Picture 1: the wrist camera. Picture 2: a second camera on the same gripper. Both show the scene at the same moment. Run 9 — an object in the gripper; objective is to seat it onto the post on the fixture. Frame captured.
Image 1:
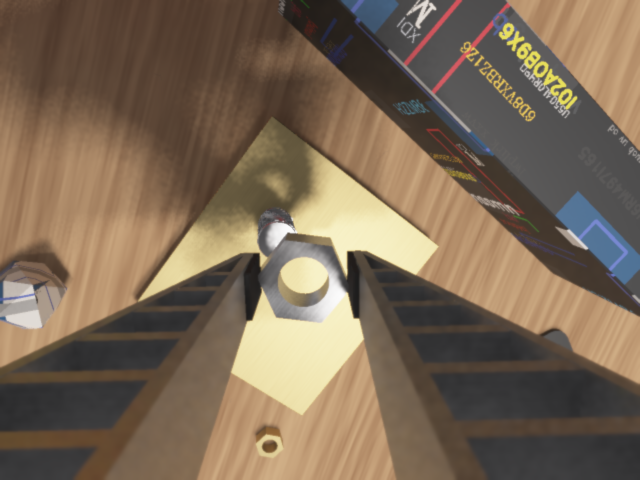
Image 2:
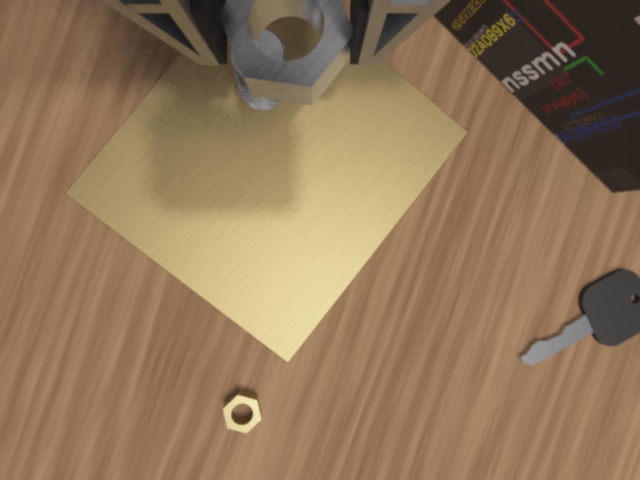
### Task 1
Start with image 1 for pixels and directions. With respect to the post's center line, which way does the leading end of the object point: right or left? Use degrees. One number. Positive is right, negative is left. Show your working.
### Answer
Leading end at (304, 270)
10 mm back along its center line: (303, 279)
If it were straight, that would be at (307, 279)
The difference has a component of 3.1 px left
At about 3.09 px/mm, that's 3.1 / 3.09 = 1.0 mm
Its rear end leans asin(1.0 / 10) = 6° that way, so its leading end points right
Answer: 6
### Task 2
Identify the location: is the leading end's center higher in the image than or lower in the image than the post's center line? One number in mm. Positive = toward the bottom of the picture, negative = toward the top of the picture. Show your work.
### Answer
Leading end at (304, 270), post at (277, 241)
Gap along the axis ≈ 19.5 mm
Pushed straight on, it lands at (300, 255)
Its miss has a component of 14.9 px toward the bottom of the picture
Scale that way ≈ 2.53 px/mm
Offset = 14.9 / 2.53 = 5.9 mm
Answer: 5.9
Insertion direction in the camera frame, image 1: [-0.12, -0.23, 0.97]
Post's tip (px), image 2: (258, 53)
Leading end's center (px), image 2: (290, 49)
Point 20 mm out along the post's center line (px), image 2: (255, 22)
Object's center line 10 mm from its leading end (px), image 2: (287, 30)
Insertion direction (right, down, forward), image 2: [-0.10, -0.02, 0.99]
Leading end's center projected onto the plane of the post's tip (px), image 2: (288, 76)
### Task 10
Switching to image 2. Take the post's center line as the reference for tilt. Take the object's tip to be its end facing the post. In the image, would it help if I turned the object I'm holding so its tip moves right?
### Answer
No
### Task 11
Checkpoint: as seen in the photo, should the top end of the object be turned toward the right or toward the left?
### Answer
right
